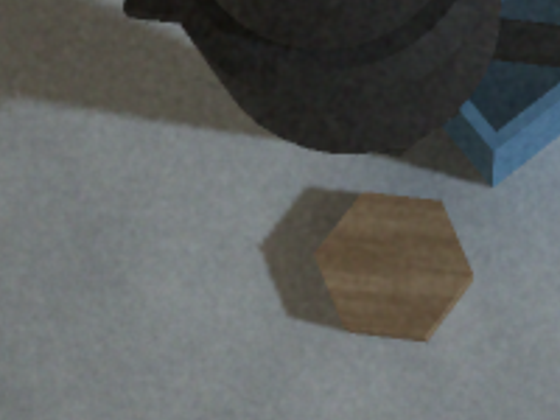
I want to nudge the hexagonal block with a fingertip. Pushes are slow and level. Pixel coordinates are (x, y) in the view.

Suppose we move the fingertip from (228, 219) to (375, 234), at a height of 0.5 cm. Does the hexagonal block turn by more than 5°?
Yes
